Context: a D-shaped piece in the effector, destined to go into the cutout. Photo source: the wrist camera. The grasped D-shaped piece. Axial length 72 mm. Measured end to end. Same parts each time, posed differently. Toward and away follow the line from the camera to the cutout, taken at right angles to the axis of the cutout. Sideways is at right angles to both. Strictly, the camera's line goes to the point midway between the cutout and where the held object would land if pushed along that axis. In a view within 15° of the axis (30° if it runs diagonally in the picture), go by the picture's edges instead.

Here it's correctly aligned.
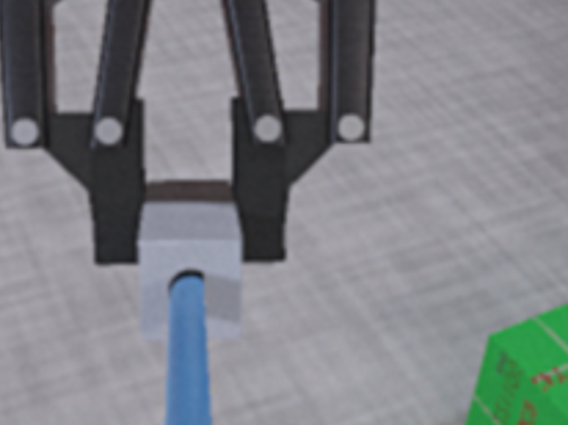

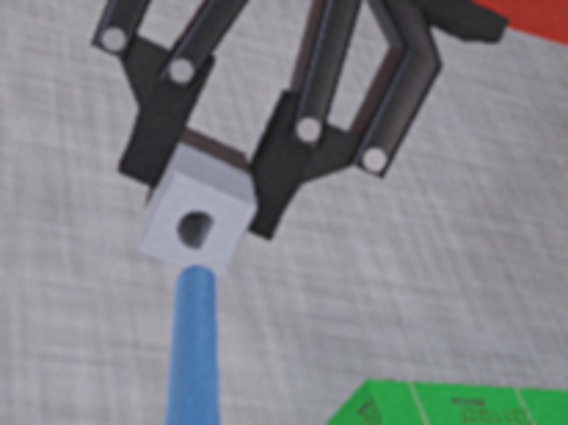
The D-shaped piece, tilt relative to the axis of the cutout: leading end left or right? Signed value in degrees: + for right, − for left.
0
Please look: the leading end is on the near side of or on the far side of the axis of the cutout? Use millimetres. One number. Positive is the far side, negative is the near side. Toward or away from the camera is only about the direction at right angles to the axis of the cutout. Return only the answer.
0
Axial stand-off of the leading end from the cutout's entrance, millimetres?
29 mm

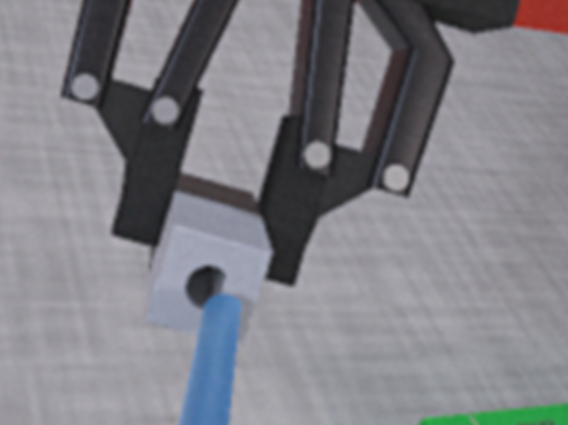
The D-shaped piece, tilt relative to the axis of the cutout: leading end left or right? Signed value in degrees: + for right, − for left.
5
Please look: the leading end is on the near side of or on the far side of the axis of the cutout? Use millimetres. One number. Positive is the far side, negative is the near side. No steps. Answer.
4
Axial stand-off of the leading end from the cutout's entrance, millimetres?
3 mm

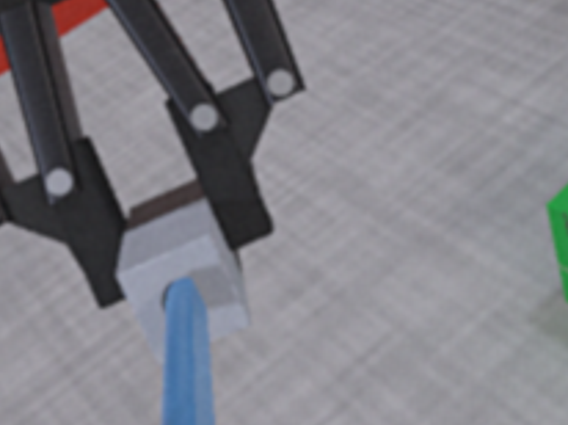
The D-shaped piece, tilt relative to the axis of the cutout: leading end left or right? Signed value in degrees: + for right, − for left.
0
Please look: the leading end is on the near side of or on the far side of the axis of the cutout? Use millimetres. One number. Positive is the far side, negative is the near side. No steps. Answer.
-2
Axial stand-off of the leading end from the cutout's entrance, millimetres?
3 mm

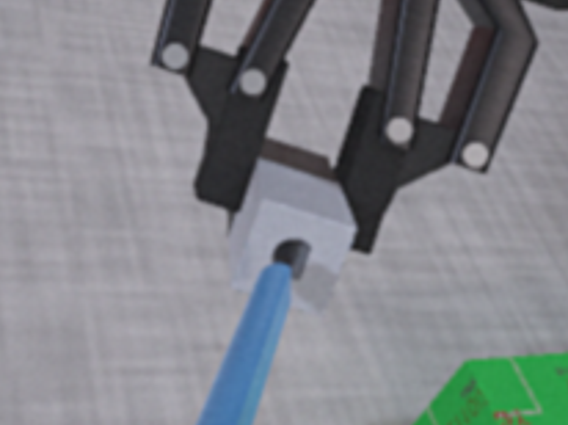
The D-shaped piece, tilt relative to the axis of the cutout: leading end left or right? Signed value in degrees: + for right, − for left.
11
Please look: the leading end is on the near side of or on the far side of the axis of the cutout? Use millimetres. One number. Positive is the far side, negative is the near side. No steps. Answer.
-1
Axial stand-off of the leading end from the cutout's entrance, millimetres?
11 mm

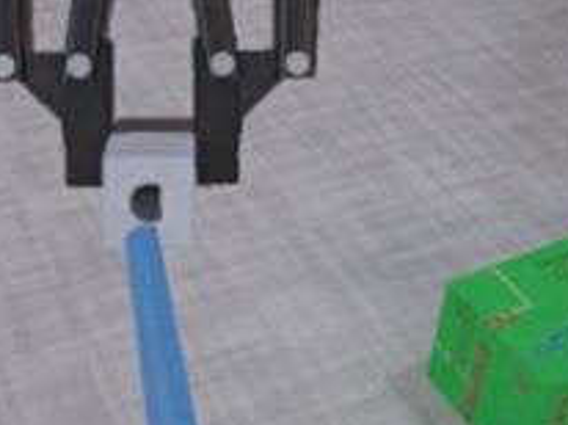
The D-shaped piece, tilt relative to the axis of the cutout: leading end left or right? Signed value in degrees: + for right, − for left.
-6
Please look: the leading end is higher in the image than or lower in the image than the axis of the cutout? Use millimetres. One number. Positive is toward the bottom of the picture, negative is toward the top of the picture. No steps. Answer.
0
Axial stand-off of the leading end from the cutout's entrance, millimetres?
Unclear from nearly end-on: about 12 to 32 mm. A look from the side would help.

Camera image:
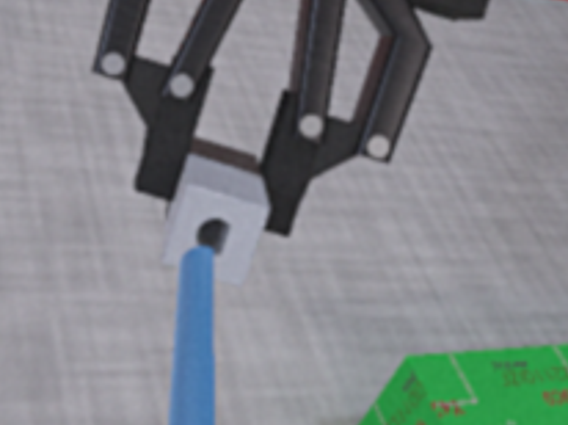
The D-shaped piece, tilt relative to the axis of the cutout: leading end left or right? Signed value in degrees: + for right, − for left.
1
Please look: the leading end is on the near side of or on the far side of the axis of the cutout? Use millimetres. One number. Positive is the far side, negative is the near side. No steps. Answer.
-7
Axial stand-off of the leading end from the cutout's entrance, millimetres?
36 mm

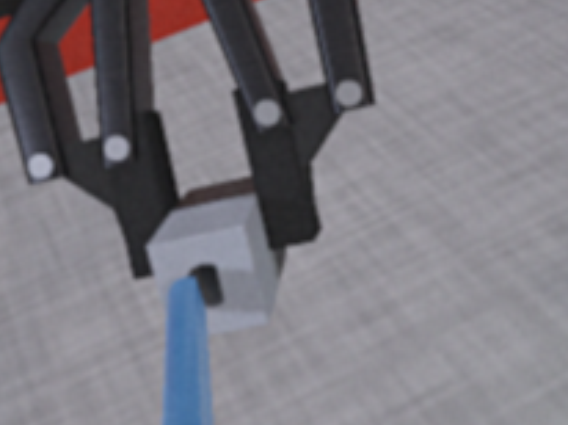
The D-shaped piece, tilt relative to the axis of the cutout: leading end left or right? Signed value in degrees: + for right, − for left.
-9
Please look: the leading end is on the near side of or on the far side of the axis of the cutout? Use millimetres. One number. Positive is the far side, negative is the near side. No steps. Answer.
2
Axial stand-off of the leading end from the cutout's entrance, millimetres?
5 mm
